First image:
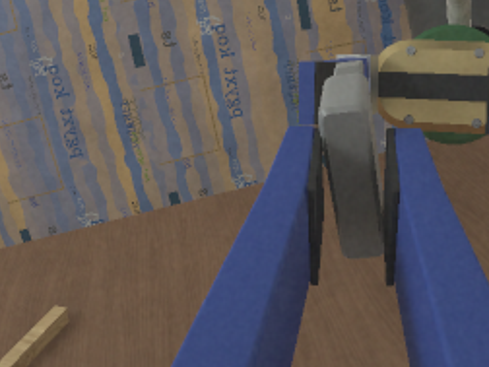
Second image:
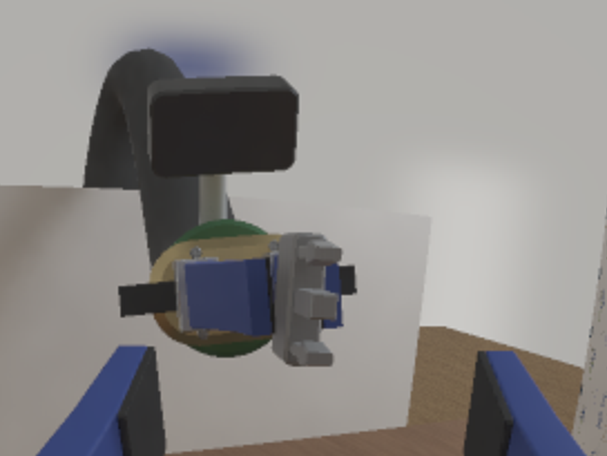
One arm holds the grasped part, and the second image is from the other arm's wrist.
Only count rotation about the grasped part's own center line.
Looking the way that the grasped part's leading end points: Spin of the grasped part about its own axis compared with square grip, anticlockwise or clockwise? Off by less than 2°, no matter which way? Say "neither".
Anticlockwise

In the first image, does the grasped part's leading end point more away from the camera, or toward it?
Away
